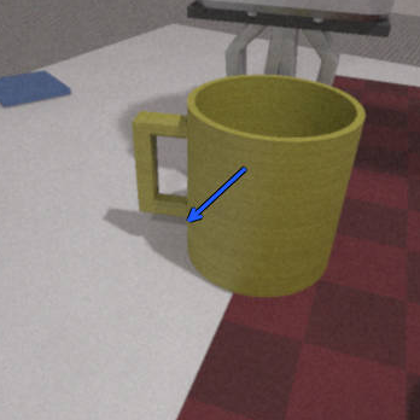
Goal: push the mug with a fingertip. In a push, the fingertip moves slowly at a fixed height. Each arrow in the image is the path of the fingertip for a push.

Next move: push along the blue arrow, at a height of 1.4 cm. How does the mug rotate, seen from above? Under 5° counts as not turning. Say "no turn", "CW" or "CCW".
CCW
